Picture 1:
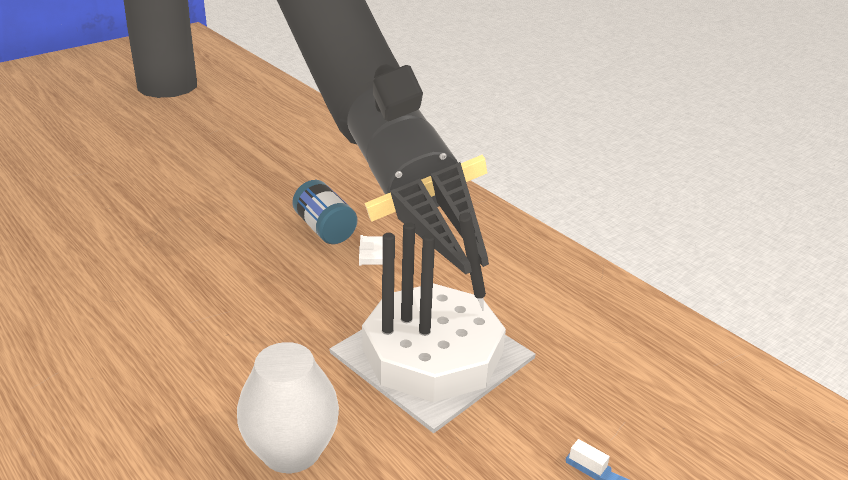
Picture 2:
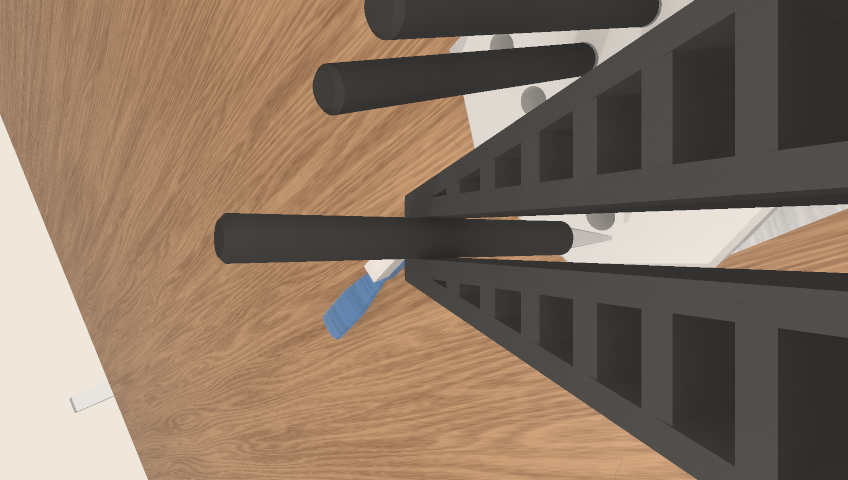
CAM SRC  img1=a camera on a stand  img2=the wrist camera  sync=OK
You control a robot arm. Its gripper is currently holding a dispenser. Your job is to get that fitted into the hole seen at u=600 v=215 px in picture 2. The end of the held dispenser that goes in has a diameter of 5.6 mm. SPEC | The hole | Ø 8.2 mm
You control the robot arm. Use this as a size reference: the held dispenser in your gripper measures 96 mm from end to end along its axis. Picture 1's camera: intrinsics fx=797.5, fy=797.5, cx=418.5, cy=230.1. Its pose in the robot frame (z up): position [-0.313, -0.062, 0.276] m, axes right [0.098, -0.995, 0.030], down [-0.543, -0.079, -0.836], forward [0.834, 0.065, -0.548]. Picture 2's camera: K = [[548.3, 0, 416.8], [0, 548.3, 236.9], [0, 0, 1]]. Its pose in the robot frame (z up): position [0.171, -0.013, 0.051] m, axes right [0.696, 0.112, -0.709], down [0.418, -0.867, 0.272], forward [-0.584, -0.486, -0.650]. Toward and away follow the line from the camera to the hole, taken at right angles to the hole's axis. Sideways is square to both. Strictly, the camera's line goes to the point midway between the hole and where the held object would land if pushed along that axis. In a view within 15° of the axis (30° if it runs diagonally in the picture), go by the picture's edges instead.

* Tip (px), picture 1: [483, 310]
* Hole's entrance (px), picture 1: [479, 321]
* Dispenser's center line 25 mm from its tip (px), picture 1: [478, 288]
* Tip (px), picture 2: [610, 237]
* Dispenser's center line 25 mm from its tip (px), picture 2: [540, 238]
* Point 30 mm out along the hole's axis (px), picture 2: [535, 248]
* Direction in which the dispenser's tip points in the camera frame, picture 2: [0.83, 0.00, 0.56]
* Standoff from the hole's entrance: 4.8 mm
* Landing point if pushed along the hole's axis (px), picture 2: [619, 232]
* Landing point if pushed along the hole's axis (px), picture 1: [482, 315]

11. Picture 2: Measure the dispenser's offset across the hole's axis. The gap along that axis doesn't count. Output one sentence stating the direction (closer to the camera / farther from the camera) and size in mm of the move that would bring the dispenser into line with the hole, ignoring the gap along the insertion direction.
Move it 2.2 mm farther from the camera.

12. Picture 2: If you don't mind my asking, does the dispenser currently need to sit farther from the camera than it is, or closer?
farther

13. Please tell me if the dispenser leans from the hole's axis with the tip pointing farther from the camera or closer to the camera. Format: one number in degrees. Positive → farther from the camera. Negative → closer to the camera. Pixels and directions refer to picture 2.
-1

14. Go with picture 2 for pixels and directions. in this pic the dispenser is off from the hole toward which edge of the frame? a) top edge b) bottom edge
b

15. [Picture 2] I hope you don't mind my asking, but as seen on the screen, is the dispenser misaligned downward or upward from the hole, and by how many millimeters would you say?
Downward, 6.2 mm
